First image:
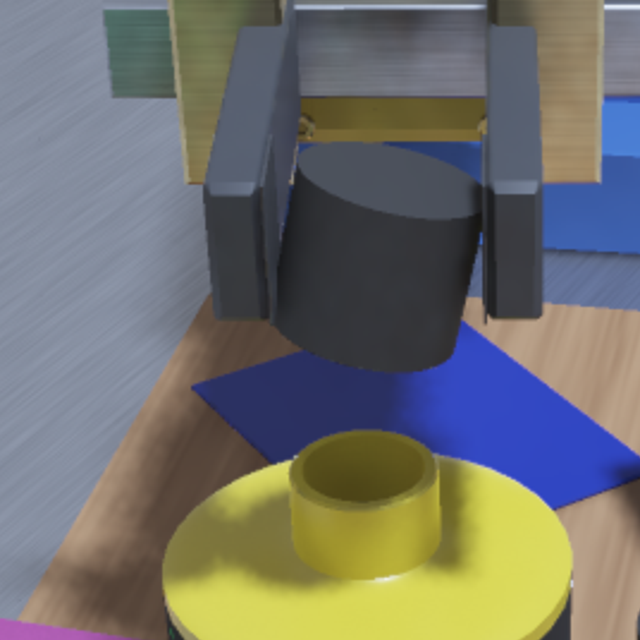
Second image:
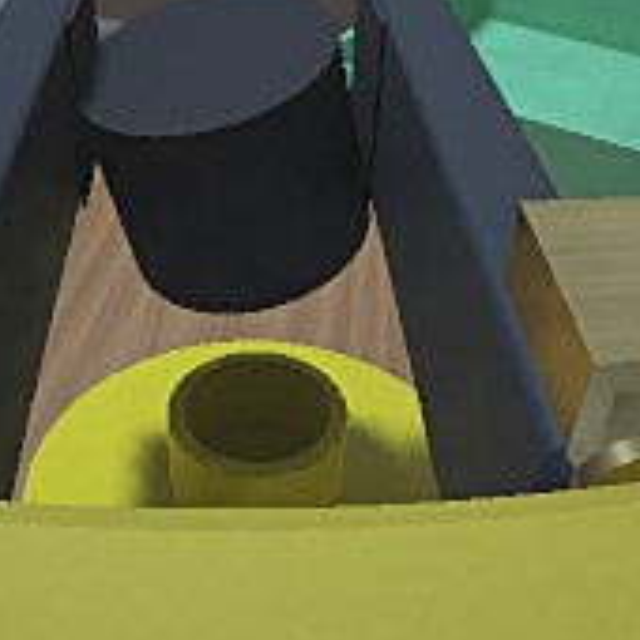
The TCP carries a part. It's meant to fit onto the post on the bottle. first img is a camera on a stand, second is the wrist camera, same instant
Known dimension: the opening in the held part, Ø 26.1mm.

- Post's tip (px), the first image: (363, 467)
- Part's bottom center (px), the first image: (362, 330)
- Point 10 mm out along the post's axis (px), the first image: (361, 414)
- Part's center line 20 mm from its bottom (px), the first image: (387, 209)
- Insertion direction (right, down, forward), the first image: [-0.01, 0.81, 0.58]
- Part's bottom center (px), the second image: (251, 228)
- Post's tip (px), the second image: (257, 408)
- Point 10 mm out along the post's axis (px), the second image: (259, 354)
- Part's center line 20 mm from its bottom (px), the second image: (213, 91)
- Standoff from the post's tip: 0.027 m
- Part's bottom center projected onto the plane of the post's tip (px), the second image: (248, 389)
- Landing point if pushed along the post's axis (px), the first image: (369, 480)

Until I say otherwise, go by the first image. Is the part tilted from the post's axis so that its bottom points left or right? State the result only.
Left

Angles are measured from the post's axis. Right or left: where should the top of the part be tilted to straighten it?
left

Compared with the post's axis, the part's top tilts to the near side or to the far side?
Far side

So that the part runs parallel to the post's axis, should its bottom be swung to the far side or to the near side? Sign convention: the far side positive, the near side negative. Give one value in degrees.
5

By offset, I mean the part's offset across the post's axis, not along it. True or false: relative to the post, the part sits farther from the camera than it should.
False

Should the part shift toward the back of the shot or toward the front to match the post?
Toward the back
